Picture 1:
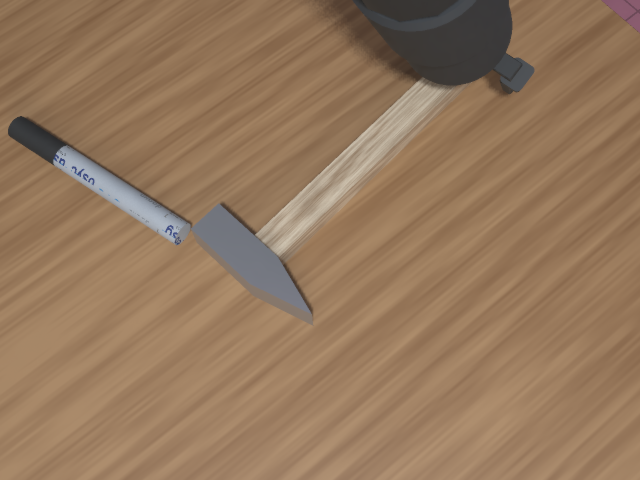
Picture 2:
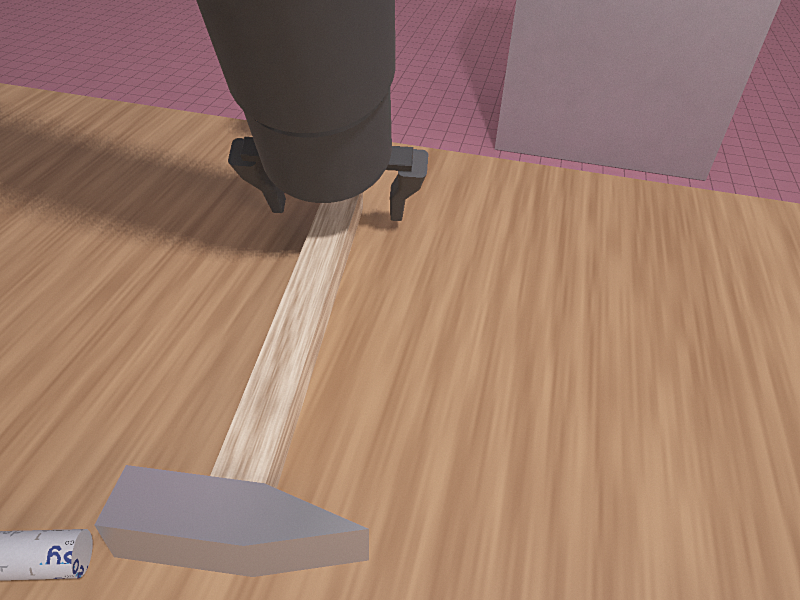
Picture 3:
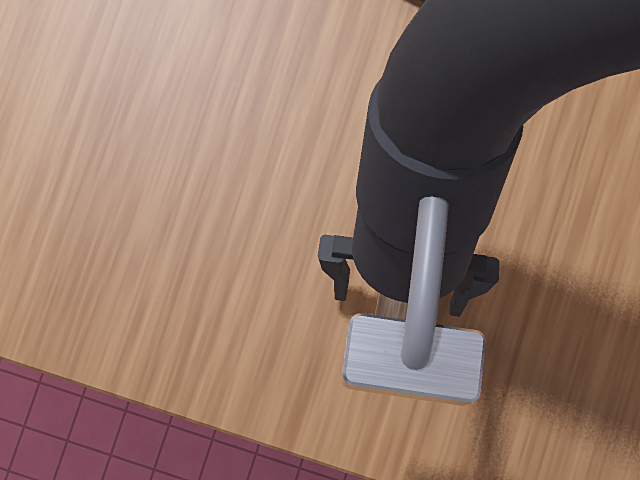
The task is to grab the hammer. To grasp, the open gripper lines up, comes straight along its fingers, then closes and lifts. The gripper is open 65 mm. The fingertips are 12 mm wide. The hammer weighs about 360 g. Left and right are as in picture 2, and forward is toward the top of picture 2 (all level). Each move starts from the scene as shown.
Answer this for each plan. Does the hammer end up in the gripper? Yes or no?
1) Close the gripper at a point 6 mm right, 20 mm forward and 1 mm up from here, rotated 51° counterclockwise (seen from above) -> No
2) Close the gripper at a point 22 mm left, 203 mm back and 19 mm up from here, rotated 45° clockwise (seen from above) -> No
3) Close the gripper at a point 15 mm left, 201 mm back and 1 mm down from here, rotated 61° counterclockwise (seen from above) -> Yes
